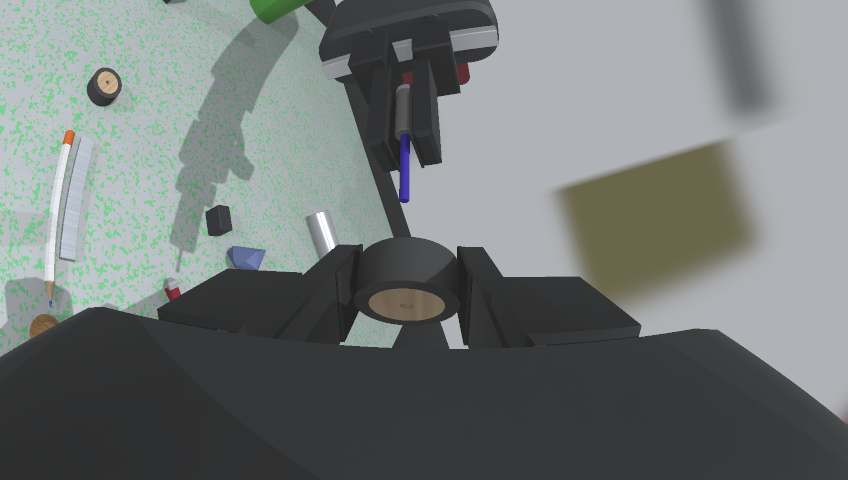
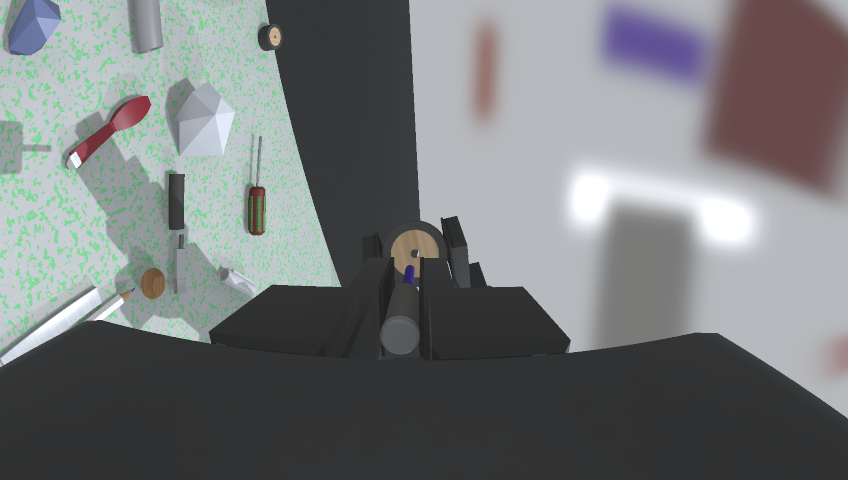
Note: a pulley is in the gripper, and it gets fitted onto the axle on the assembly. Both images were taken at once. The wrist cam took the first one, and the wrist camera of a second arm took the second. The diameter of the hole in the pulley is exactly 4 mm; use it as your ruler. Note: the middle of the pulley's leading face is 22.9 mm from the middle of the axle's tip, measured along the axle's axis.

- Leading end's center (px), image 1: [408, 264]
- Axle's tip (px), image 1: [404, 200]
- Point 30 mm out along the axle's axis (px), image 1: [404, 286]
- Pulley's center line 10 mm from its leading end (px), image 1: [407, 293]
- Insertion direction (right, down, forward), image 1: [-0.02, -0.91, 0.42]
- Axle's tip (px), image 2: [410, 269]
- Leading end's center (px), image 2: [414, 253]
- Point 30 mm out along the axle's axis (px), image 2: [412, 252]
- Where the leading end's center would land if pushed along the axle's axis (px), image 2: [413, 266]
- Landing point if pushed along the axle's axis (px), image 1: [408, 202]
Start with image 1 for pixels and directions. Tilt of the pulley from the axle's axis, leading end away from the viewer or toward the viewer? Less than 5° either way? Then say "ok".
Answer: Away
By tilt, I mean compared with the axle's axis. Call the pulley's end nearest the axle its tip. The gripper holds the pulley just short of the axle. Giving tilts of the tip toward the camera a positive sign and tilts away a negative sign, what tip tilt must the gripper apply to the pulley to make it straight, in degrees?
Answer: +11°
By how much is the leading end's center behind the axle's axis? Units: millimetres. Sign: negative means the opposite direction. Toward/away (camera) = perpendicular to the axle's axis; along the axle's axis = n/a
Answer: 0.8
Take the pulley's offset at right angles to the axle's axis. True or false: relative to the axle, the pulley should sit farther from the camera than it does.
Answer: False
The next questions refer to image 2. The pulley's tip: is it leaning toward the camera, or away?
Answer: toward
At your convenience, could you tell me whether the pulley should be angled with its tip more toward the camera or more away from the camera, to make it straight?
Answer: Away
